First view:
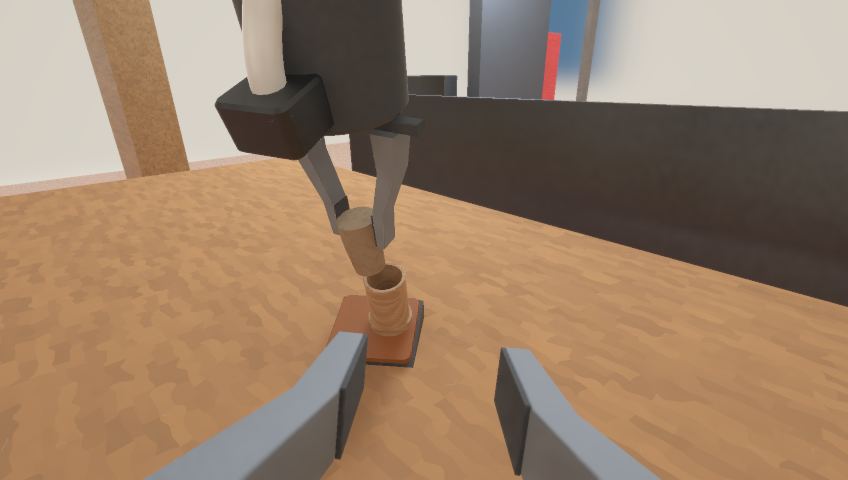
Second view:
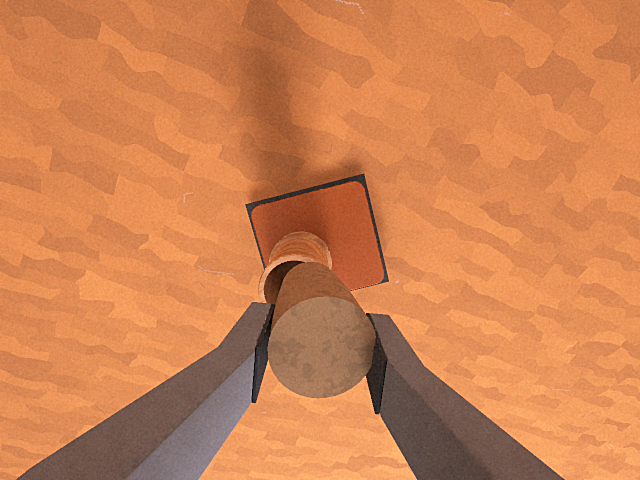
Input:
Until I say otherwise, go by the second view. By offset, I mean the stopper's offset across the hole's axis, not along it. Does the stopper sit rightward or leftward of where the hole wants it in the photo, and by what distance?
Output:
Rightward, 6 mm
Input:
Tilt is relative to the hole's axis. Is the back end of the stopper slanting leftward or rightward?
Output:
It slants rightward.
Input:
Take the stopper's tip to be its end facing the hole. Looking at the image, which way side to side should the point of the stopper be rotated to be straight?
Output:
Right
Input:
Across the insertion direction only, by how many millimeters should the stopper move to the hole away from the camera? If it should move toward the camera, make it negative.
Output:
+6 mm
